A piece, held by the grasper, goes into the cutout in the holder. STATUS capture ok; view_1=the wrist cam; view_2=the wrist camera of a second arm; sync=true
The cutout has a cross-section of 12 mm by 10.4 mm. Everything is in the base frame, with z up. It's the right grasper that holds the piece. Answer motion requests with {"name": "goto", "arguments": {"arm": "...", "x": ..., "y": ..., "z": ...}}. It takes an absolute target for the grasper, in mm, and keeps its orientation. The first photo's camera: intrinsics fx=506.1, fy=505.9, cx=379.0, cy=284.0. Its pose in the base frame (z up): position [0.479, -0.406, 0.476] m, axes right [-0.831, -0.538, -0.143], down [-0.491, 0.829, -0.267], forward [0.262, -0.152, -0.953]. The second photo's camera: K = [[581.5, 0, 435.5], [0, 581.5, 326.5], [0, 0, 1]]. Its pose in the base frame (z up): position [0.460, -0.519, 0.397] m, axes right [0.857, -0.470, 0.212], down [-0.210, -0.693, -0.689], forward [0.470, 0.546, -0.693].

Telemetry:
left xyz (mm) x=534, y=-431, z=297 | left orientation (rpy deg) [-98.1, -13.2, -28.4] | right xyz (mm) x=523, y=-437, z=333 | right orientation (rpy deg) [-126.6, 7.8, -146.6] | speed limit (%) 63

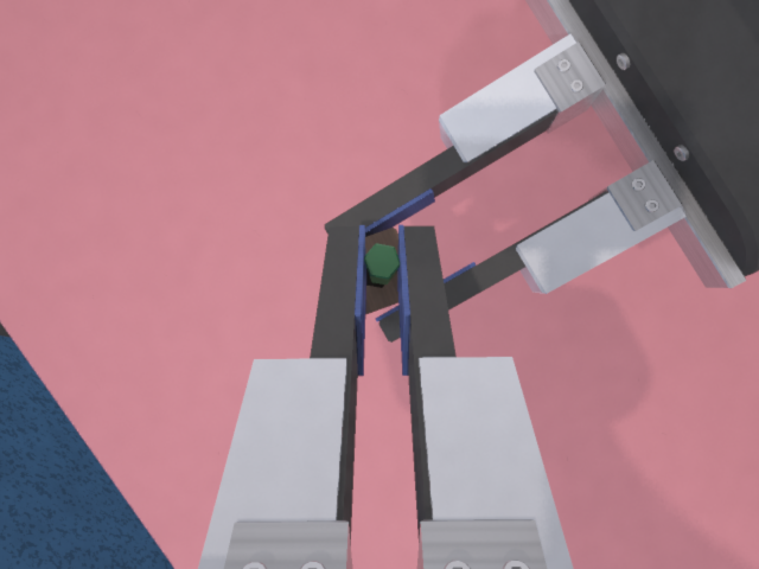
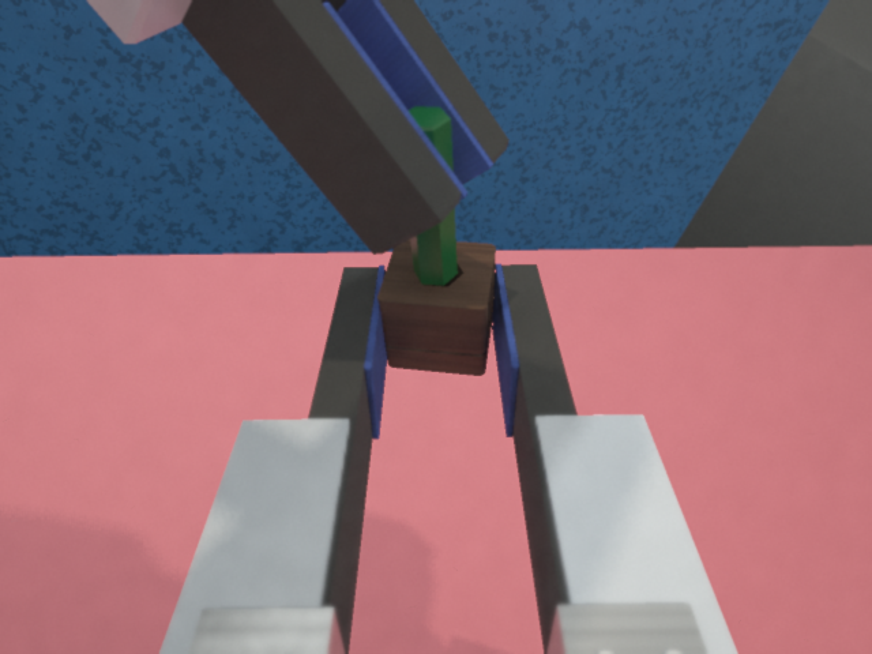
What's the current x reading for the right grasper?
523 mm
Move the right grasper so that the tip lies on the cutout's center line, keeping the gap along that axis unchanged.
{"name": "goto", "arguments": {"arm": "right", "x": 524, "y": -436, "z": 333}}
